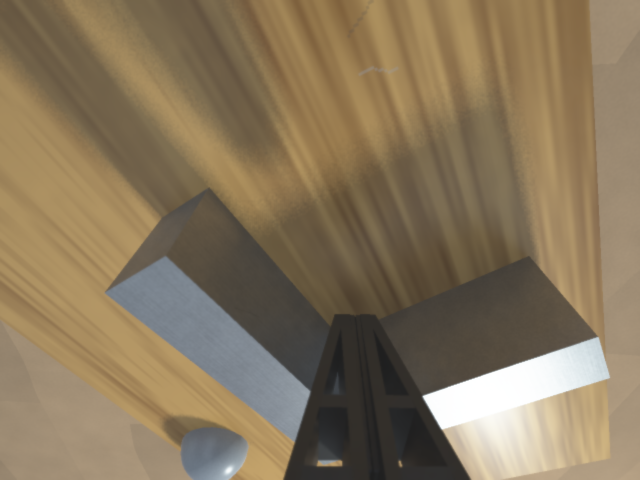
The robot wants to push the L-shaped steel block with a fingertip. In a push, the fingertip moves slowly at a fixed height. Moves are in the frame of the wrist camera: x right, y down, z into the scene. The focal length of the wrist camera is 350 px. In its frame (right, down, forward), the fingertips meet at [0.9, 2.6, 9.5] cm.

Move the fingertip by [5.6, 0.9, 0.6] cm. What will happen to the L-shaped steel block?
It slides, and turns clockwise by about 15° (seen from above).
